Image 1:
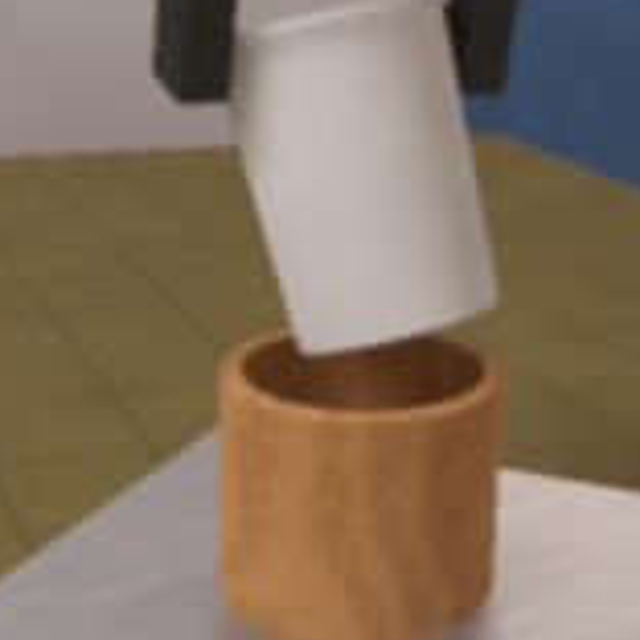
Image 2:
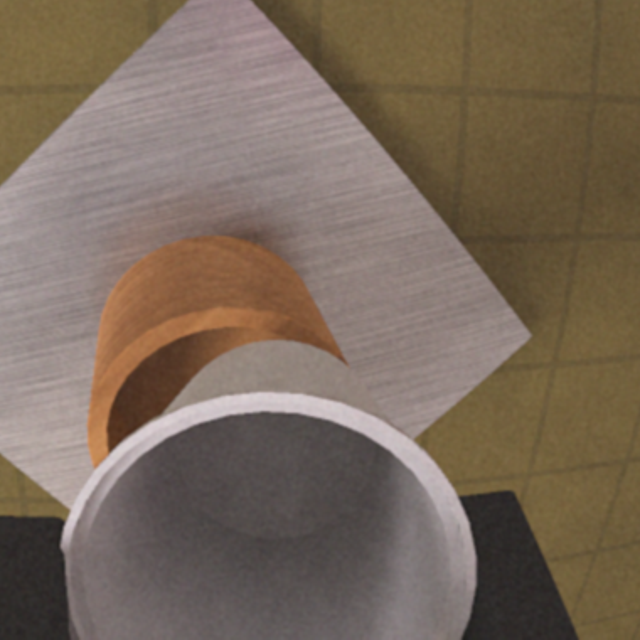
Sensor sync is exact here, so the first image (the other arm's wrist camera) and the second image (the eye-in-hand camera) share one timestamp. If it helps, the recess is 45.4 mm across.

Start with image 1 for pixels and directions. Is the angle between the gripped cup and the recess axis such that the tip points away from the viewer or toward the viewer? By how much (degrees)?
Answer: Toward, 10°
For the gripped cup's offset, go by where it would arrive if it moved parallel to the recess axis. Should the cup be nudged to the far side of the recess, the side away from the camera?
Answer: No
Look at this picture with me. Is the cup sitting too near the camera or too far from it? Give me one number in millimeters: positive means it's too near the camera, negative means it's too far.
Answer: -5.4 mm
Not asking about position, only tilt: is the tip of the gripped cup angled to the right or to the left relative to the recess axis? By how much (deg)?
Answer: Right, 16°
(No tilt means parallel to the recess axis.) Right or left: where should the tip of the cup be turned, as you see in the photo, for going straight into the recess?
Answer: left
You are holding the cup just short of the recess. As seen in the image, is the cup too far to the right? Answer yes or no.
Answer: Yes
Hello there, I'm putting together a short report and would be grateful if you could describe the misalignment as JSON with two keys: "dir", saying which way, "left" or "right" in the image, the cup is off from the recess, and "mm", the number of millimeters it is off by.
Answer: {"dir": "right", "mm": 6.4}
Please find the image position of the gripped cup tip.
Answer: [399, 323]
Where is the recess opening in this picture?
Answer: [364, 367]
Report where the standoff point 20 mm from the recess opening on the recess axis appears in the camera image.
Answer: [367, 263]
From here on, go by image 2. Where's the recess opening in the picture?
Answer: [226, 435]
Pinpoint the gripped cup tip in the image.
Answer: [275, 444]
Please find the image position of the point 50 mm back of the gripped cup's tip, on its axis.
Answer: [267, 564]
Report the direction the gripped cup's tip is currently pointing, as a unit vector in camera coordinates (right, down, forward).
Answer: [0.18, -0.03, 0.98]
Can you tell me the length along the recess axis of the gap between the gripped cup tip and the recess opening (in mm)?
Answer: 7.0 mm
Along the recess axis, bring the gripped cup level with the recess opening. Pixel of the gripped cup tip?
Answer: [269, 424]
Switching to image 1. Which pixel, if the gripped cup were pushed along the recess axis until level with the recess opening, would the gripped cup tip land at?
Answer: [398, 358]
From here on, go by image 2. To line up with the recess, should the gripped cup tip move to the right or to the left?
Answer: Left
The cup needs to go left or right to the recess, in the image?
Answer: Left
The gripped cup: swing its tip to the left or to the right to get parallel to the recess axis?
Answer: Left
